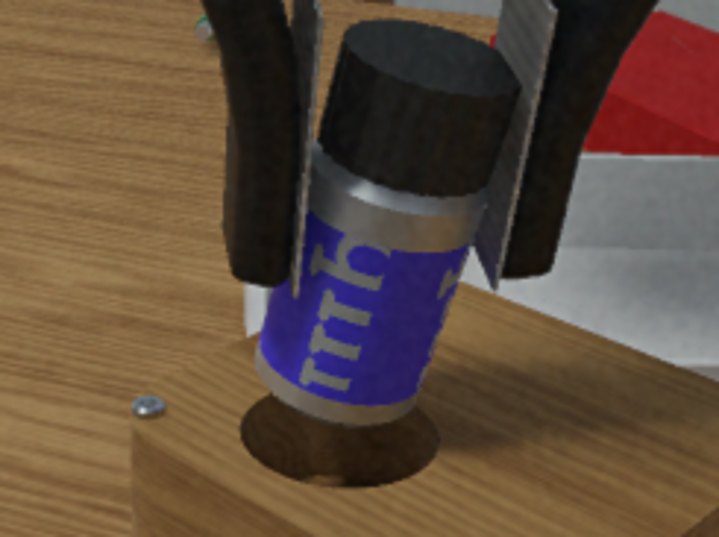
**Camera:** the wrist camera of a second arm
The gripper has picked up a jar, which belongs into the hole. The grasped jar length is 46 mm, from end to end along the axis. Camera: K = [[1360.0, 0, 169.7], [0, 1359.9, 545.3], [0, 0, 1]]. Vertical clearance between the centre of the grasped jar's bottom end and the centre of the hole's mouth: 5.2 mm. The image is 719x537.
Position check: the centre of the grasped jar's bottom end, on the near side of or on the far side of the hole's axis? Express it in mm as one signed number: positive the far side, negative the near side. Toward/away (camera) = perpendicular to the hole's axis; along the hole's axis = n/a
2.9
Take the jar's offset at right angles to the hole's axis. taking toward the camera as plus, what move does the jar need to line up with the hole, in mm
+2.9 mm
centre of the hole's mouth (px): (339, 432)
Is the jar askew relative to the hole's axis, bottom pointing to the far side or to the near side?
far side
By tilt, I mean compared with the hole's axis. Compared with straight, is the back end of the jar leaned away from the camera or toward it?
Toward the camera
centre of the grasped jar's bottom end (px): (332, 387)
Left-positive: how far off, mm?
1.5 mm
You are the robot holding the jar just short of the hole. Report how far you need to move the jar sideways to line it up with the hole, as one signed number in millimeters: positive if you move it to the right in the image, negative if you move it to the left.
+1.5 mm
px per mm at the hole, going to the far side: 3.9
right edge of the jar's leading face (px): (398, 402)
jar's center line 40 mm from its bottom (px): (419, 102)
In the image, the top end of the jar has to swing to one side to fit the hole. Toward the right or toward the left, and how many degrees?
Toward the left, 10°
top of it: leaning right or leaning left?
right
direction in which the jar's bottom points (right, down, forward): [-0.18, 0.75, 0.64]
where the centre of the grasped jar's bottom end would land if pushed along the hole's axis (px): (329, 420)
